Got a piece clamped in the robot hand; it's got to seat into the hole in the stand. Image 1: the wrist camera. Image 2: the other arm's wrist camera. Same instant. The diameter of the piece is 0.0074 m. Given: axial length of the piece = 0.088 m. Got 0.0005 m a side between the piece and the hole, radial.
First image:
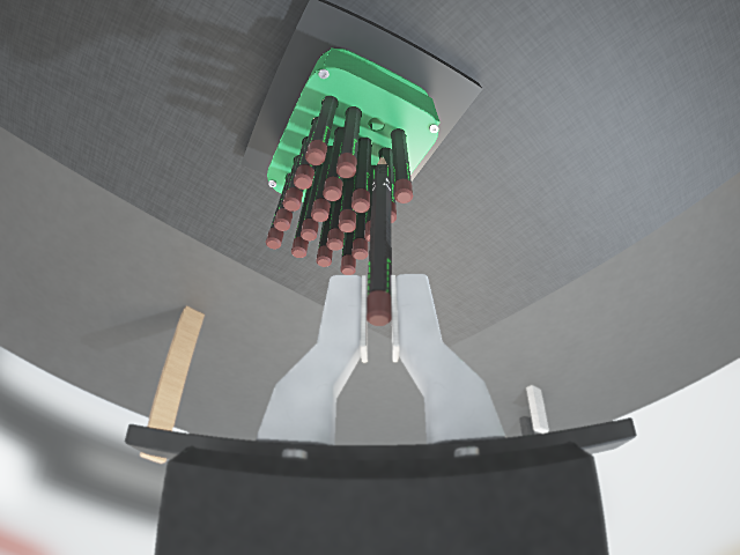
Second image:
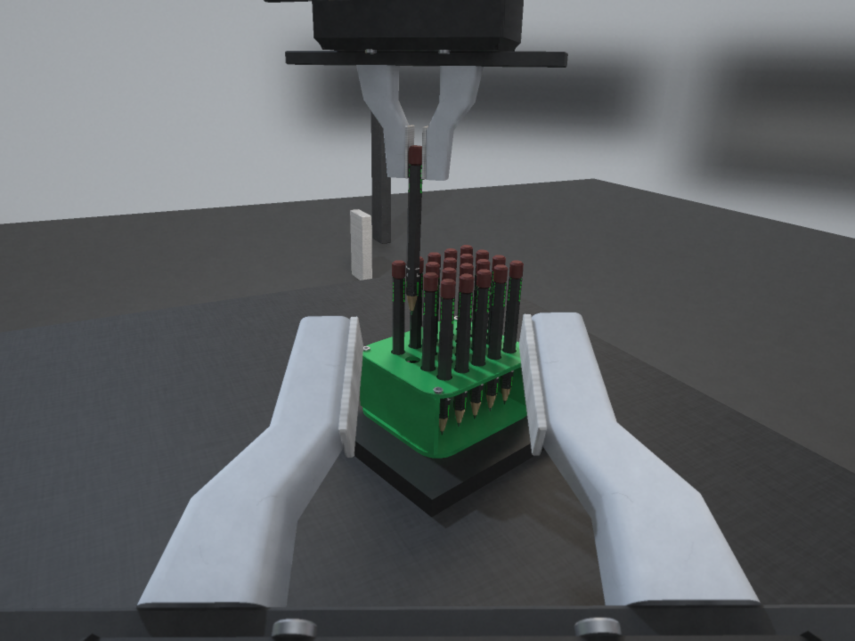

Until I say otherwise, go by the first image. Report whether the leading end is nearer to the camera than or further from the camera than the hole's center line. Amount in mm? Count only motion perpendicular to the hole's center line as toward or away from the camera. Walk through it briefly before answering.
The first image: leading end at [382, 156], hole at [376, 124]
The second image: leading end at [411, 314], hole at [412, 359]
Let g be the gap along the axis, d the offset away from the first image's camera, and s the offset to the right in the first image
s ≈ 2.7 mm
In the first image it looks 14.4 mm out along the axis: 0.44 g + 0.9 d - 0.01 s = 14.4
In the second image it looks 24.1 mm out along the axis: 0.89 g + 0.42 d + 0.15 s = 24.1
Solving: g = 24.8 mm, d = 3.9 mm
Final answer: 3.9 mm further
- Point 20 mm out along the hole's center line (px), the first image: [376, 143]
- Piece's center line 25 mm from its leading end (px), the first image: [381, 187]
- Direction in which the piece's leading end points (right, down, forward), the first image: [0.03, -0.75, 0.66]
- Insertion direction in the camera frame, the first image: [0.02, -0.76, 0.65]
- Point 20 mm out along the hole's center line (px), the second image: [413, 326]
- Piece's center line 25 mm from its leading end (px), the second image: [412, 271]
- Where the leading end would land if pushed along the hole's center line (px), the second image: [410, 355]
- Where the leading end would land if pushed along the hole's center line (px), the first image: [381, 131]
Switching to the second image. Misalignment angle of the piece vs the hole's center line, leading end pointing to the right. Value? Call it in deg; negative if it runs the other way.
-1
